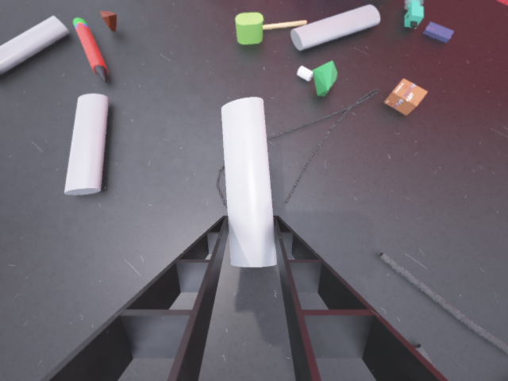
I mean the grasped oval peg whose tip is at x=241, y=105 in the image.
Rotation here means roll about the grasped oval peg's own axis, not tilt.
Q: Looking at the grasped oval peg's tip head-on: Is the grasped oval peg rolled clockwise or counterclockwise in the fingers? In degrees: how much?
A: 18.7° clockwise

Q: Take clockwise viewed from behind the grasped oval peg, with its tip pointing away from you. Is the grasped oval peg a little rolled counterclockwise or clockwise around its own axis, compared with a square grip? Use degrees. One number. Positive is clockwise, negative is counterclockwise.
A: -18.7

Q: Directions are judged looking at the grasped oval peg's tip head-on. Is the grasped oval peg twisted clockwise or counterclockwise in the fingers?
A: clockwise

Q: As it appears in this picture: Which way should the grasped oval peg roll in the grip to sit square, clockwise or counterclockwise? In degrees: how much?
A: 18.7° clockwise
